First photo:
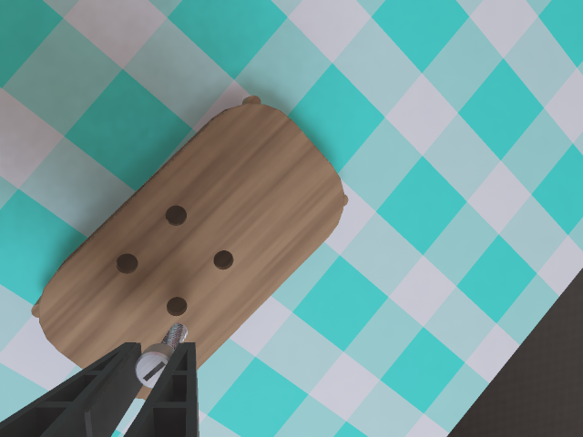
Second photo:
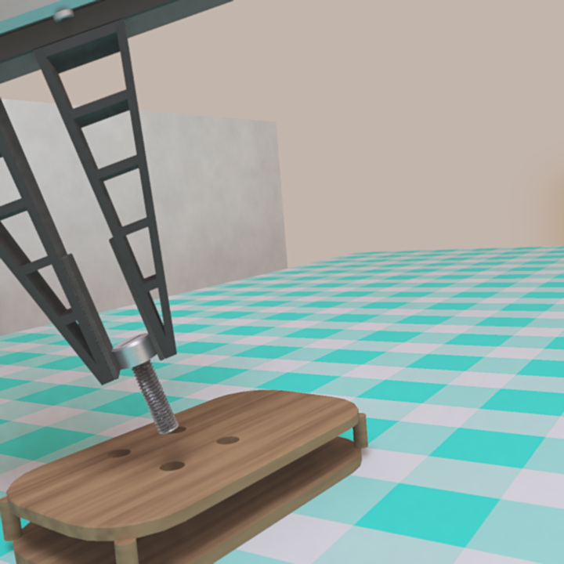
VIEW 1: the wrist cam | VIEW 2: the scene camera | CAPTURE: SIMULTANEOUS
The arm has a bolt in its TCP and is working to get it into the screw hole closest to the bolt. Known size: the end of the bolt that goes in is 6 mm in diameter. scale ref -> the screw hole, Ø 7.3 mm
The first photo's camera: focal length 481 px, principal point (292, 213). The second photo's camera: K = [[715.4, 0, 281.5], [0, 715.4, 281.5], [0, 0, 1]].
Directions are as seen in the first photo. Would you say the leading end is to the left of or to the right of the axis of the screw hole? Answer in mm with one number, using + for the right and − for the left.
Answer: 0
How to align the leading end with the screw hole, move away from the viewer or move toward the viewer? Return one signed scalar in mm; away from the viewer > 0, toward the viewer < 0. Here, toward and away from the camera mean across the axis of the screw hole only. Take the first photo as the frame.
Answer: -4
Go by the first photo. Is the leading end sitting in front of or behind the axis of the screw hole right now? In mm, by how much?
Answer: 4 mm behind
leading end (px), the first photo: (179, 330)
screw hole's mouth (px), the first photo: (176, 306)
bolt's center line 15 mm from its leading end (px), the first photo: (166, 351)
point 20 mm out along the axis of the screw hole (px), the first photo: (178, 328)
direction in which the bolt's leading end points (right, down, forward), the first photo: [0.03, -0.18, 0.98]
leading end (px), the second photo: (168, 429)
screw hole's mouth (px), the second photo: (172, 466)
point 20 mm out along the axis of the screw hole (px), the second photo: (165, 398)
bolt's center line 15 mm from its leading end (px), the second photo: (148, 380)
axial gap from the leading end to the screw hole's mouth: 12 mm
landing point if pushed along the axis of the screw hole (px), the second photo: (173, 471)
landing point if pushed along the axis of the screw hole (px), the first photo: (177, 317)
